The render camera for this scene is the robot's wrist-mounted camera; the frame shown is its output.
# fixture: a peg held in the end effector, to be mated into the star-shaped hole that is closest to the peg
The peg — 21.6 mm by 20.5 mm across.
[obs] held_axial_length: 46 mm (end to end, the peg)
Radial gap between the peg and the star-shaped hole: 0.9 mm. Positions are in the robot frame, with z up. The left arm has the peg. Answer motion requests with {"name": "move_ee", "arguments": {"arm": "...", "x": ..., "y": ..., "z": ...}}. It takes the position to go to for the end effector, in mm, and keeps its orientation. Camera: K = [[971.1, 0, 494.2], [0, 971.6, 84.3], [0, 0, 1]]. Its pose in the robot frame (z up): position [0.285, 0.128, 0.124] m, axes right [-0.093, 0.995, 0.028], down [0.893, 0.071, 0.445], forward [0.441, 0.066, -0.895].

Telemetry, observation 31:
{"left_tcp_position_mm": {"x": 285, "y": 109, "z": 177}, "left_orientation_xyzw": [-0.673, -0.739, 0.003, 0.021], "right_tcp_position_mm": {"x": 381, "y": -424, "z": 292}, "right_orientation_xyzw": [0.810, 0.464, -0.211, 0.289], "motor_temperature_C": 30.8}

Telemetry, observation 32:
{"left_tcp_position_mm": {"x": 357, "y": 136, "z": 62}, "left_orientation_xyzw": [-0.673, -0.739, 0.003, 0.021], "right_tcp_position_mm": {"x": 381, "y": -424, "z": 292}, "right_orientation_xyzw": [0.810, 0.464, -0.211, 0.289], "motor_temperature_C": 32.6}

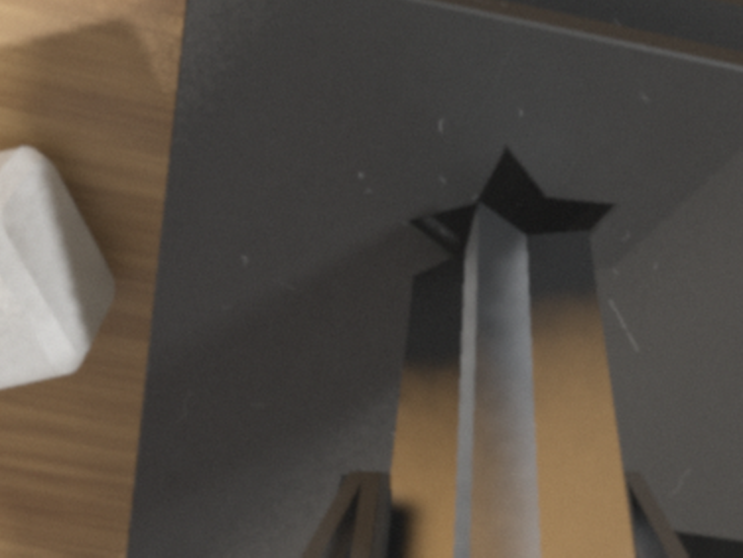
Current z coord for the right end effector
292 mm
